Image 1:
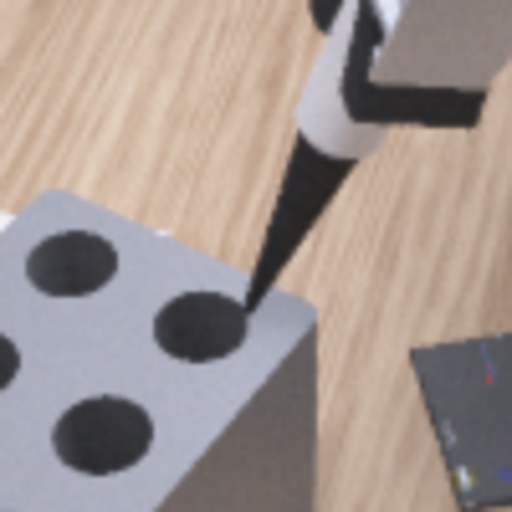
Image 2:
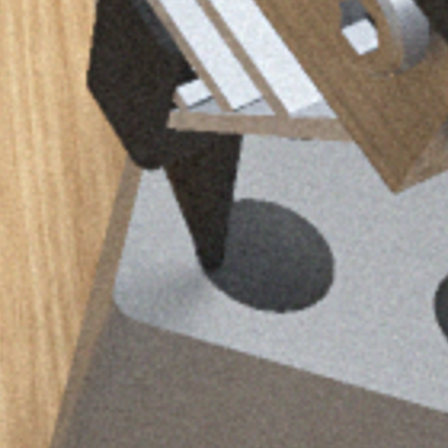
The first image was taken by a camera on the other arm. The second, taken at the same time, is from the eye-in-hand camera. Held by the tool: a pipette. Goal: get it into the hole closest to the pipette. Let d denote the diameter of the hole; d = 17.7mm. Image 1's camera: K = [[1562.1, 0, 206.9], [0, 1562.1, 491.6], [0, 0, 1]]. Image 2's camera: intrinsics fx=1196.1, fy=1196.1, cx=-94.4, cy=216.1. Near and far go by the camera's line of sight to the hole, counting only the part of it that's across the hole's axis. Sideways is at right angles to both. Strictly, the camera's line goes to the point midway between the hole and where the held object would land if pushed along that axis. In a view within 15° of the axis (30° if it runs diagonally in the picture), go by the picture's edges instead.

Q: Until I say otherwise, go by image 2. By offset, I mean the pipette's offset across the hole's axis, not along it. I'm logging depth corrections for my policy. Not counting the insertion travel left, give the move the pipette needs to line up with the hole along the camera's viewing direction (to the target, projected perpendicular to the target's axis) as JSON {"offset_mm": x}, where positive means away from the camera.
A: {"offset_mm": 7.1}

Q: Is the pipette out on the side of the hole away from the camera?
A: No

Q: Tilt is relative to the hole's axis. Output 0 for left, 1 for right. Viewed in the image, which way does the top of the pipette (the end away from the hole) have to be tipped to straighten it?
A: 1

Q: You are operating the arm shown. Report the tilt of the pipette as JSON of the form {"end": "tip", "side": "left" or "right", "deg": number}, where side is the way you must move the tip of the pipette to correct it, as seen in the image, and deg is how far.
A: {"end": "tip", "side": "left", "deg": 13}

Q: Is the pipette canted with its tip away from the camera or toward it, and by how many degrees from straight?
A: Tip away from the camera, 17°

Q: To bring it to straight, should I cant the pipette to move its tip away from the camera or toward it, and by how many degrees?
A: Tip toward the camera, 17°

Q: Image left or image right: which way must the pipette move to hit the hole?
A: Image right
